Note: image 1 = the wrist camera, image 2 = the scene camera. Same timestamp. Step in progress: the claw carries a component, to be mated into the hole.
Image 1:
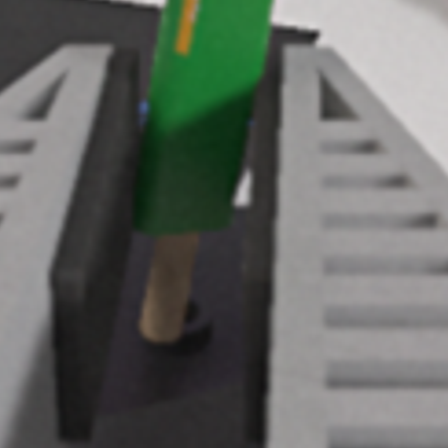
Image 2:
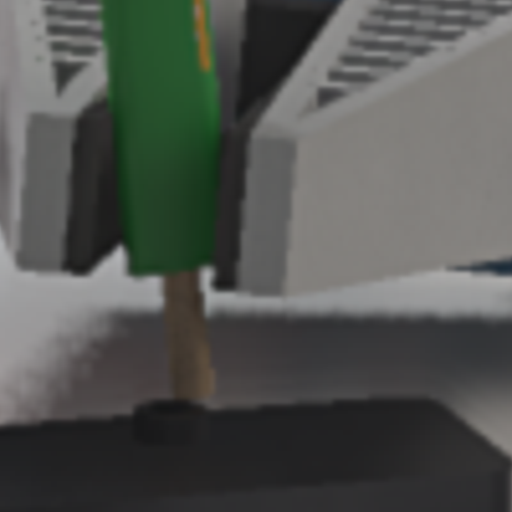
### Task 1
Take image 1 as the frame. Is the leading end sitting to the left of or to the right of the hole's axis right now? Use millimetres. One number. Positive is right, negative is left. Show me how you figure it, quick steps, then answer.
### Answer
Leading end at [160, 329], hole at [178, 310]
Gap along the axis ≈ 0.3 mm
Pushed straight in, it lands at [160, 333]
Its miss has a component of 16.3 px left
Scale that way ≈ 11.01 px/mm
Offset = 16.3 / 11.01 = 1.5 mm
Final answer: -1.5
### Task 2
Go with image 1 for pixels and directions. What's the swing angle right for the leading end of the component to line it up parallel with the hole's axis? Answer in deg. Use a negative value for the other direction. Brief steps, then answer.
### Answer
Leading end at [160, 329]
30 mm back along its center line: [215, 28]
If it were straight, that would be at [175, 24]
The difference has a component of 40.5 px right
At about 11.93 px/mm, that's 40.5 / 11.93 = 3.4 mm
Its top leans asin(3.4 / 30) = 7° that way, so its leading end points left
Final answer: 7
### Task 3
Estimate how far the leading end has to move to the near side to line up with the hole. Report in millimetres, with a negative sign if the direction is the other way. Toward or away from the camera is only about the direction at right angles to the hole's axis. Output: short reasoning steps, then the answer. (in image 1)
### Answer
Image 1: leading end at [160, 329], hole at [178, 310]
Image 2: leading end at [193, 395], hole at [170, 408]
Let g be the gap along the axis, d the offset away from image 1's camera, and s the offset to the right in image 1
s ≈ -1.5 mm
In image 1 it looks -1.7 mm out along the axis: 0.82 g + 0.57 d = -1.7
In image 2 it looks 1.1 mm out along the axis: 0.97 g - 0.24 d + 0.03 s = 1.1
Solving: g = 0.3 mm, d = -3.5 mm
Final answer: -3.5
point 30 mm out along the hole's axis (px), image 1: [193, 12]
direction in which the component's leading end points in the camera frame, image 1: [-0.18, 0.94, 0.29]
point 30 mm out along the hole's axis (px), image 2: [175, 68]
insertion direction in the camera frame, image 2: [-0.02, 1.00, 0.05]
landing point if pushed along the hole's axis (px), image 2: [192, 399]
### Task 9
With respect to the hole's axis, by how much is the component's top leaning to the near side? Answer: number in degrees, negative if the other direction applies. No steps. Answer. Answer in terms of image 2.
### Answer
-1
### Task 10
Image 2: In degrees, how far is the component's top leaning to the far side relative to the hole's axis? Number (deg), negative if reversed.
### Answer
1
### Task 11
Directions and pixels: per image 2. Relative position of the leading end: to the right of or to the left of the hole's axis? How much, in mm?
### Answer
right, 1.9 mm
